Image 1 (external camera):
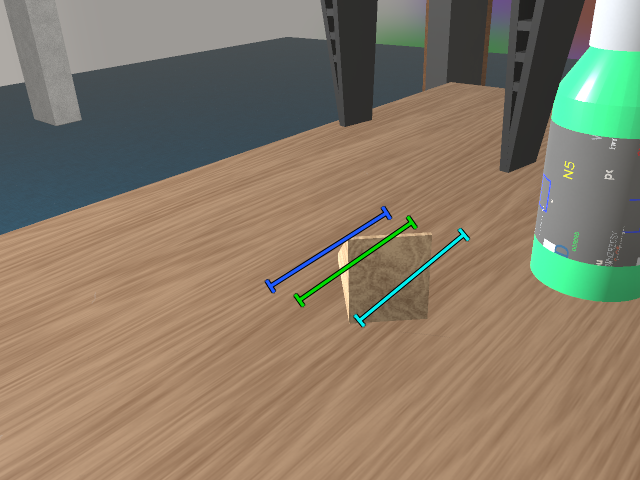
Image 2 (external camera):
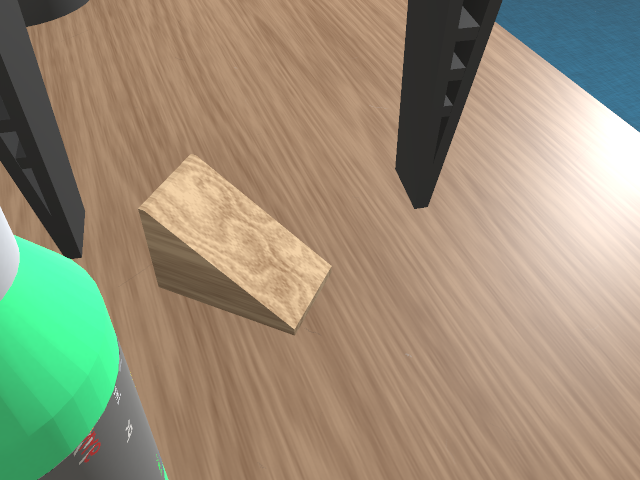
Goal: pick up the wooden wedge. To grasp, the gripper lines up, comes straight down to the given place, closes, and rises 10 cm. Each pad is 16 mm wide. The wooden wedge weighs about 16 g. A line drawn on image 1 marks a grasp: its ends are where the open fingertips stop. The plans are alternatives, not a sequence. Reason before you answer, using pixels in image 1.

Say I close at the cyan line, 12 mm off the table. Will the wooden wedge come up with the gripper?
Open fingertips: [359, 320] and [463, 234]
Way in: clear.
The fingers overlap it by 22 mm from their tips.
They meet a corner or a slope.
That's too steep for friction to hold.
Answer: No

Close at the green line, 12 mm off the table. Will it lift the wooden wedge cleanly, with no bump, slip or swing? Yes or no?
Open fingertips: [299, 300] and [411, 222]
Way in: clear.
The fingers overlap it by 18 mm from their tips.
They meet a corner or a slope.
That's too steep for friction to hold.
Answer: No
